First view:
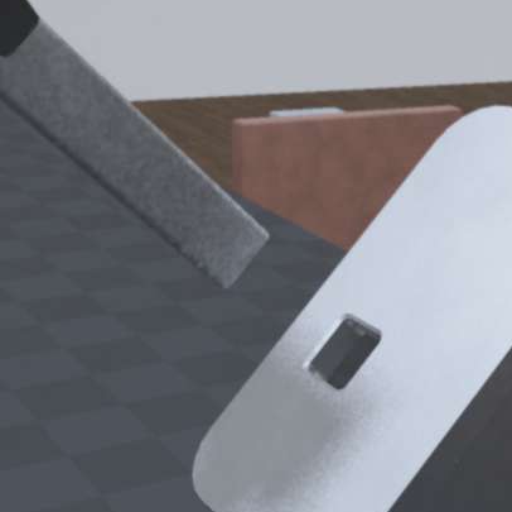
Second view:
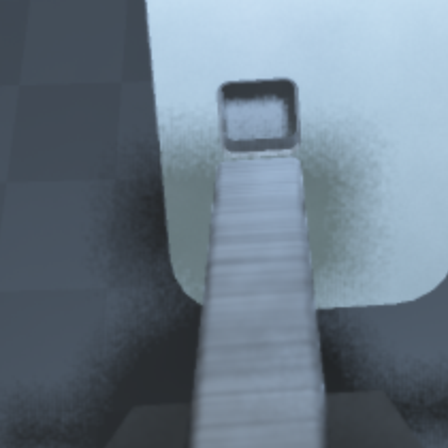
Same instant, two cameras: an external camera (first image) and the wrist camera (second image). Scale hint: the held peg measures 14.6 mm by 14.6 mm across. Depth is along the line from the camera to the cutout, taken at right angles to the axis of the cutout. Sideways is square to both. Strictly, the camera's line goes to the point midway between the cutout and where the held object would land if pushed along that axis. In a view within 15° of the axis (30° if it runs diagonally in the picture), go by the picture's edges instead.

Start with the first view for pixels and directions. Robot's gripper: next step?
It's lined up and straight, so guide it straight in.
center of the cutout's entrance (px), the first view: (342, 351)
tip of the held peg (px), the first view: (231, 253)
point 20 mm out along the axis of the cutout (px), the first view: (287, 302)
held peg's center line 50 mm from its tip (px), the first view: (46, 87)
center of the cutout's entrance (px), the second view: (259, 118)
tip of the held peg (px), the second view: (260, 198)
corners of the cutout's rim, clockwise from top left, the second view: (219, 85), (294, 80), (298, 150), (224, 154)
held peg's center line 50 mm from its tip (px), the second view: (261, 373)
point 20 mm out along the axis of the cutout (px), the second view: (259, 155)
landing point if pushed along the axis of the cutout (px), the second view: (260, 118)
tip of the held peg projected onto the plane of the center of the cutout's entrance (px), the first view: (342, 352)
